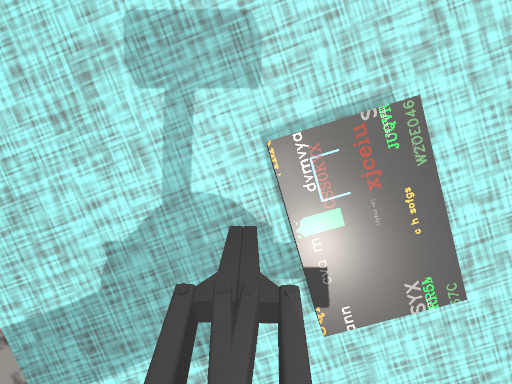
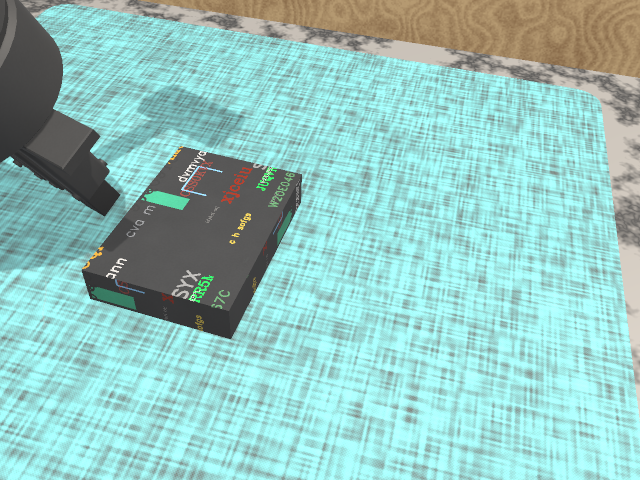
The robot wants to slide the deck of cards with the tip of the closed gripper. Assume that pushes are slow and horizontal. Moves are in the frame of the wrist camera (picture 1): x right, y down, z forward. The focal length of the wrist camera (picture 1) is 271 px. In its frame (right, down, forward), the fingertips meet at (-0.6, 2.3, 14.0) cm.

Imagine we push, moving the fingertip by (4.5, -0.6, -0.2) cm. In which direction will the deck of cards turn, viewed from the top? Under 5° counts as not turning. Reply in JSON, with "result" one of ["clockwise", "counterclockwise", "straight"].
{"result": "straight"}

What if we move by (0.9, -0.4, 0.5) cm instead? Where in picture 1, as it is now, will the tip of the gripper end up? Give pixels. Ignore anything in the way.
(260, 228)

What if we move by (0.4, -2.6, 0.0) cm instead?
(251, 184)
